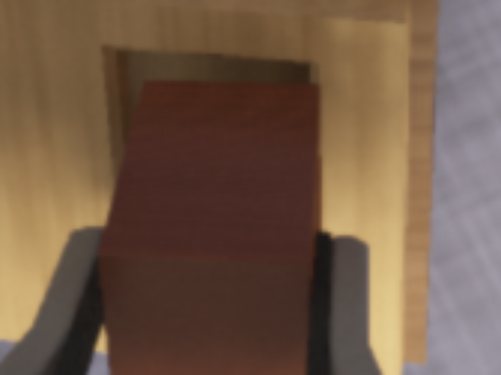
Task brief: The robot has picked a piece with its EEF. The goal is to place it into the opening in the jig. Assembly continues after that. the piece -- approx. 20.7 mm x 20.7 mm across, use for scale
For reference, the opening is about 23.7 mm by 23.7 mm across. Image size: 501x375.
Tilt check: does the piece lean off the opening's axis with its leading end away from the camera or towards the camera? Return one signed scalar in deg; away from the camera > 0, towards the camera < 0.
1
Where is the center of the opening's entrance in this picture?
(213, 144)
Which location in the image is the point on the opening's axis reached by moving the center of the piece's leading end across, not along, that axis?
(211, 150)
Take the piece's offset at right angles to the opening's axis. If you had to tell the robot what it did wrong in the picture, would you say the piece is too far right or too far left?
I'd say it's too far right.
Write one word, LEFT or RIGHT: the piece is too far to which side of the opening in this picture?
RIGHT
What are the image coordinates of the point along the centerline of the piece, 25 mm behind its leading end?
(211, 311)
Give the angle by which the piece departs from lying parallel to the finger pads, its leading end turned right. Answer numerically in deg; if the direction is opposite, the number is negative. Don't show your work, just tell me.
0
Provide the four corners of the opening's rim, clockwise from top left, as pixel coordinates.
(112, 54), (308, 70), (311, 232), (125, 212)
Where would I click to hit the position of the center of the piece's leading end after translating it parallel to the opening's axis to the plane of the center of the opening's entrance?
(236, 146)
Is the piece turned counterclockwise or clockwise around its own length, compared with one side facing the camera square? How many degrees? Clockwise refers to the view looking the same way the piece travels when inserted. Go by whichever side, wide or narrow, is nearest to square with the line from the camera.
counterclockwise, 9°
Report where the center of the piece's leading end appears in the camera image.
(235, 153)
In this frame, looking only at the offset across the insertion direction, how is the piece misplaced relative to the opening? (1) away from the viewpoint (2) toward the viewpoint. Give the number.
2
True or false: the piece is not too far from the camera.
True
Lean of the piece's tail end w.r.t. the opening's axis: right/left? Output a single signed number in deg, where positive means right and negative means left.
5
